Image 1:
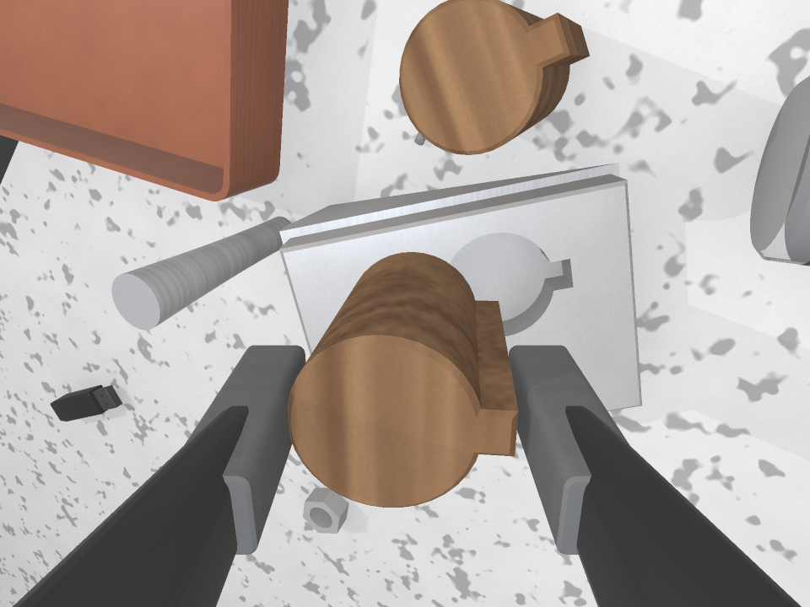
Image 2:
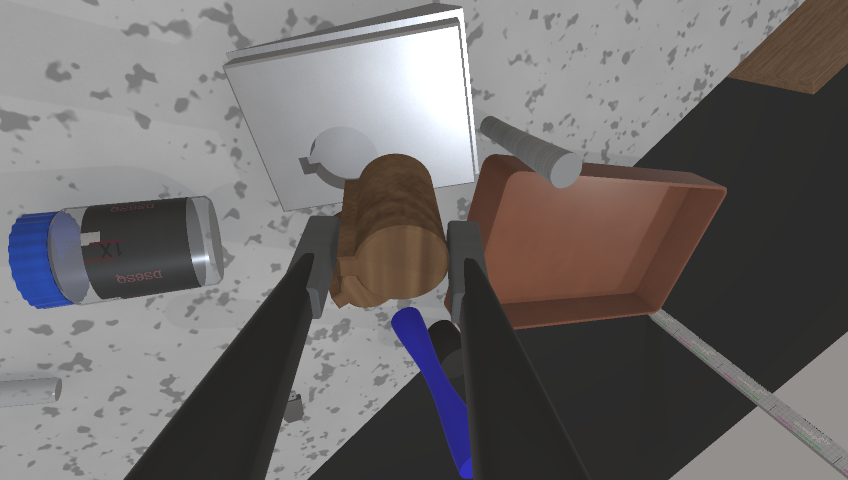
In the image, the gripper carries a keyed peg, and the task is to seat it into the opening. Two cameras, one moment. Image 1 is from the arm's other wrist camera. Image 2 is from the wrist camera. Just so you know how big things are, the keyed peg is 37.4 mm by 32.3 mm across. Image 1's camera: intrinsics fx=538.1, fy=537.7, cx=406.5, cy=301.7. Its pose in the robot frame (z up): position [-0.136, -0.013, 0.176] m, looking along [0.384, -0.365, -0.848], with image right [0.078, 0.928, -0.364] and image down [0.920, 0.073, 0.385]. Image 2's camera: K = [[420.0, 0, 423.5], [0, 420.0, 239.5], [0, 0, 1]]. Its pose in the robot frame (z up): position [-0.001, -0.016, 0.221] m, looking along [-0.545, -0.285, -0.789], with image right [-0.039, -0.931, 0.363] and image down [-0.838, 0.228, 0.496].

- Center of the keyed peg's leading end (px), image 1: (413, 312)
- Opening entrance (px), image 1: (498, 286)
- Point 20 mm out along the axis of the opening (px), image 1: (509, 310)
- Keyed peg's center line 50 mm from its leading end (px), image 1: (386, 415)
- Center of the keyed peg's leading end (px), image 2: (395, 186)
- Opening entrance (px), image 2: (344, 159)
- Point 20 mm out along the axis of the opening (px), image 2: (338, 179)
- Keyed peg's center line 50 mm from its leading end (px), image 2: (401, 258)
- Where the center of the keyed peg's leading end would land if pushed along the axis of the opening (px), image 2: (397, 162)
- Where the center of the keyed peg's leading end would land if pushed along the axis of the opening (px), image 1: (413, 283)

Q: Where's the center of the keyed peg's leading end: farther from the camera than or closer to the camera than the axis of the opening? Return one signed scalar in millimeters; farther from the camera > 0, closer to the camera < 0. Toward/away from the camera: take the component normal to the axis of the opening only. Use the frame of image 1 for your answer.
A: -6.5

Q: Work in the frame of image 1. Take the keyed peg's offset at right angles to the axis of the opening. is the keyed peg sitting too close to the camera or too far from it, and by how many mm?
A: too close to the camera, 6.5 mm

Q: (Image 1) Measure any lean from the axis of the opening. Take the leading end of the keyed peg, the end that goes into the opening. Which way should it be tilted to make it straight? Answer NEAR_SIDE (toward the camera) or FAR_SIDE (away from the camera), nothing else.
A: NEAR_SIDE

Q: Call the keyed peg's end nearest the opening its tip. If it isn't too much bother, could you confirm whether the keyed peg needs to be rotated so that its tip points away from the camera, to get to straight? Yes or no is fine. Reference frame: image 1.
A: No

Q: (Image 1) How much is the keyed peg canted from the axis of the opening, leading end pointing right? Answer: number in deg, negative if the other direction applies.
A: 4

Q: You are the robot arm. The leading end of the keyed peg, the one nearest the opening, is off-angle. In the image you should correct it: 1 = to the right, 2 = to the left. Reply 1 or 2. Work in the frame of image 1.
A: 2

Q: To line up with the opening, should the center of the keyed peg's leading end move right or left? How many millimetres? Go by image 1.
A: Right, 24.3 mm

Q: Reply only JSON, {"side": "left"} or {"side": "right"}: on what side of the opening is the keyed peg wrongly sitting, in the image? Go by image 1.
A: {"side": "left"}

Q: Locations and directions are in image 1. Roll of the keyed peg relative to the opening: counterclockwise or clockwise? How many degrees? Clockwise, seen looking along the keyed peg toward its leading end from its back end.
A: Clockwise, 12 deg

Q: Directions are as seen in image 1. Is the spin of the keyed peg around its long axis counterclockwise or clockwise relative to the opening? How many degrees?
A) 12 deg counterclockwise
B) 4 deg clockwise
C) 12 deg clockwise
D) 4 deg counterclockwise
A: C
